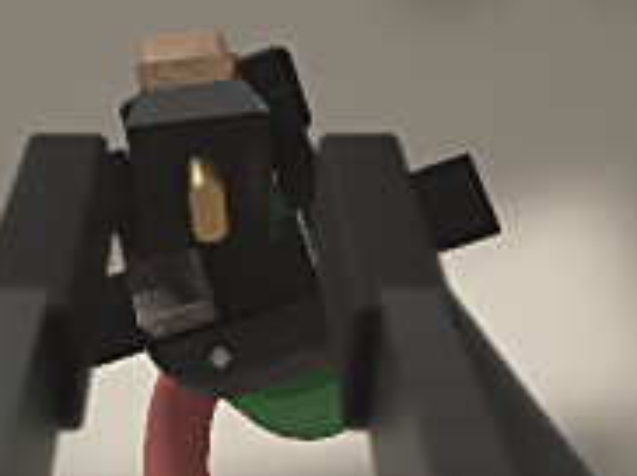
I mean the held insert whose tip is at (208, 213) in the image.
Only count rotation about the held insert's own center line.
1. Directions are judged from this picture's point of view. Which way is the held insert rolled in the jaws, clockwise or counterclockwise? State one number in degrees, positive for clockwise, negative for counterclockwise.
+14
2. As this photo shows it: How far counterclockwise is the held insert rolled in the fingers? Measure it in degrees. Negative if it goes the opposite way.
-14
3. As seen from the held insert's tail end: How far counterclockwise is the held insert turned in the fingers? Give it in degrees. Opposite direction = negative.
+14
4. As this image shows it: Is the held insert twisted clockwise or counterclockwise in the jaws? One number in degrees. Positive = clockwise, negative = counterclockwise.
+14
